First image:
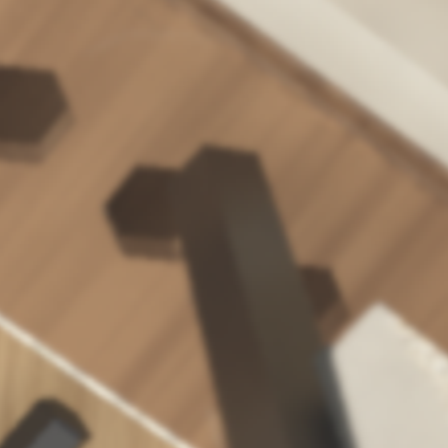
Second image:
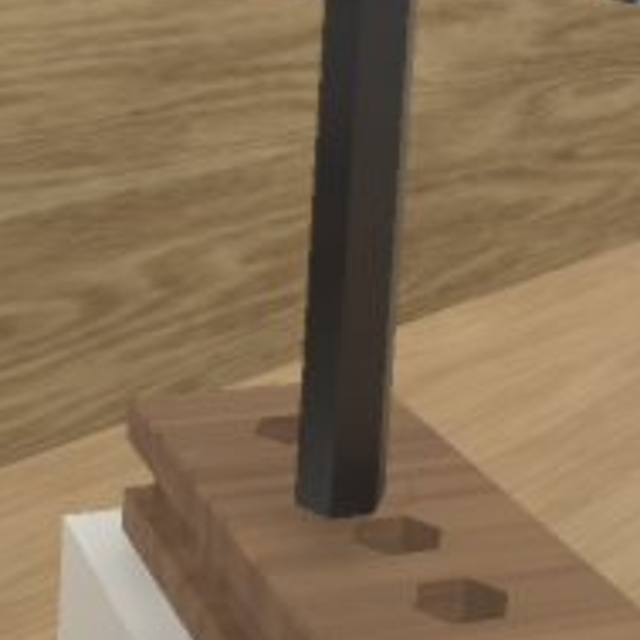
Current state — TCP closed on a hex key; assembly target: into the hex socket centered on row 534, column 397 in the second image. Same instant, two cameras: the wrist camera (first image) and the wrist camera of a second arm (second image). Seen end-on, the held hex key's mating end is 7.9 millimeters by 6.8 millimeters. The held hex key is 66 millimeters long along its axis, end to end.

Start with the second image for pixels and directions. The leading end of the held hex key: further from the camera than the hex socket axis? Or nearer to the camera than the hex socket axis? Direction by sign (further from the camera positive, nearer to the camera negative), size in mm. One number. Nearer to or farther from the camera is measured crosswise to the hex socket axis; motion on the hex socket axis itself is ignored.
-0.4
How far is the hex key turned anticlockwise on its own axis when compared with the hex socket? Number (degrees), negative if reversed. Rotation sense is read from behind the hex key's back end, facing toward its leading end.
-3
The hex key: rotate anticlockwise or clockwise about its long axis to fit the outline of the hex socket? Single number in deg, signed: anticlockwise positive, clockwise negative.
3
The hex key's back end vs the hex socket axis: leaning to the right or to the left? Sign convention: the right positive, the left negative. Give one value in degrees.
0
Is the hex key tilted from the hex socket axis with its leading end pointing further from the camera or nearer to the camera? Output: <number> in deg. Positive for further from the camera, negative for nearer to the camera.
2
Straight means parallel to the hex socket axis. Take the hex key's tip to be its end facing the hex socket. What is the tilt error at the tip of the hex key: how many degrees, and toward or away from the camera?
2° away from the camera
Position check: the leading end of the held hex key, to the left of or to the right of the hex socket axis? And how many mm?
left, 4.9 mm
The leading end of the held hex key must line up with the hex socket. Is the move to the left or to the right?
right
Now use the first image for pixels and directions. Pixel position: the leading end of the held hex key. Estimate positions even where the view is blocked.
(220, 190)
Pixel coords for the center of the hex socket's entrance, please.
(158, 213)
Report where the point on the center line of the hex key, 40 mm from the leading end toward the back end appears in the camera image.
(284, 415)
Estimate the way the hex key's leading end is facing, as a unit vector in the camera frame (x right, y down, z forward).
[0.04, -0.30, 0.95]
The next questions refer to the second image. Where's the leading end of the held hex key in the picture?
(339, 502)
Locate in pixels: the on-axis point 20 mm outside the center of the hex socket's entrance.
(412, 302)
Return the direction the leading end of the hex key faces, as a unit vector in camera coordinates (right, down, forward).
[-0.07, 0.99, 0.15]
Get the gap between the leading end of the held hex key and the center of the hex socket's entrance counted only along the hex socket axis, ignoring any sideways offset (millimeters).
2.7 mm
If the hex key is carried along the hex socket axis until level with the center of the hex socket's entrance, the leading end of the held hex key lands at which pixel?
(337, 533)
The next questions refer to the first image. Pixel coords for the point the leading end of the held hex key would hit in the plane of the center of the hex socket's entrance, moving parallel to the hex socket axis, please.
(216, 177)
